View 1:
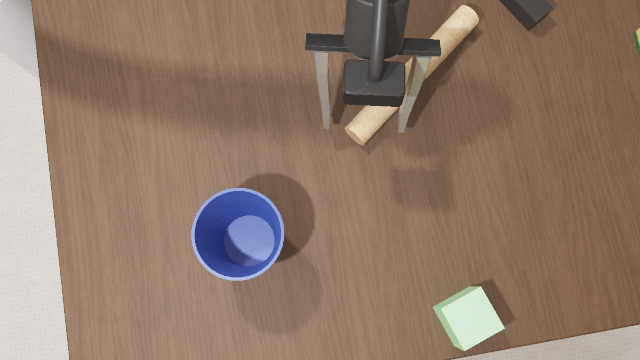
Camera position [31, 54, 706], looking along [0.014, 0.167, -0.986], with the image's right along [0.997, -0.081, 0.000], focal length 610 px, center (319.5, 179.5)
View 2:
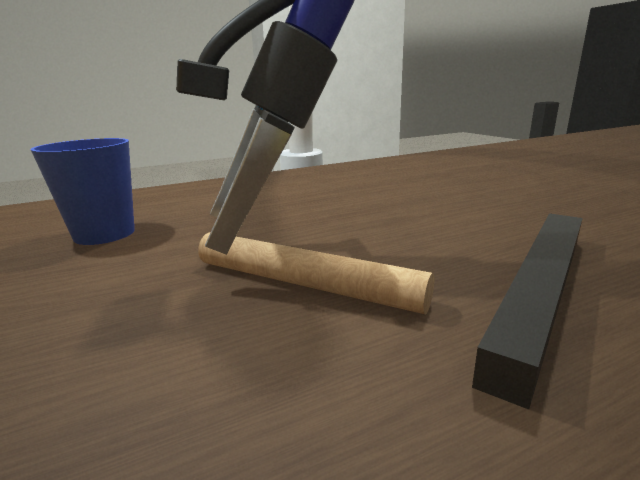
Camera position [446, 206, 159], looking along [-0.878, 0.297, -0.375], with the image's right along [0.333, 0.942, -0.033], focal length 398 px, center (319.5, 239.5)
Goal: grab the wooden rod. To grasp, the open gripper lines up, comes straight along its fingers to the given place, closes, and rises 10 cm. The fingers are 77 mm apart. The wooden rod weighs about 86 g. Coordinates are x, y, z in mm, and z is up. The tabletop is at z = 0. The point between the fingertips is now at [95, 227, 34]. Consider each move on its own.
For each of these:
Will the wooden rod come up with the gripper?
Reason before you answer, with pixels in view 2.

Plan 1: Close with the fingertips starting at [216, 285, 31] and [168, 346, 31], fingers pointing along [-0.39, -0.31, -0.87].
Open fingertips: [323, 280] and [371, 242]
Their height above the table: 31 mm
Way in: clear.
The fingers overlap it by 4 mm from their tips.
They meet a corner or a slope.
That's too steep for friction to hold.
Answer: No

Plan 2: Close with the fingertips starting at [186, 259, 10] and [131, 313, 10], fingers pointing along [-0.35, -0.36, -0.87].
Open fingertips: [277, 294] and [320, 255]
Their height above the table: 10 mm
Way in: clear.
The fingers overlap it by 29 mm from their tips.
Width at the pads: 30 mm
Once gripped, the pads press on it head-on.
Weight: about 86 g
Center of mass: [304, 267]
The pads can hold that.
Answer: Yes
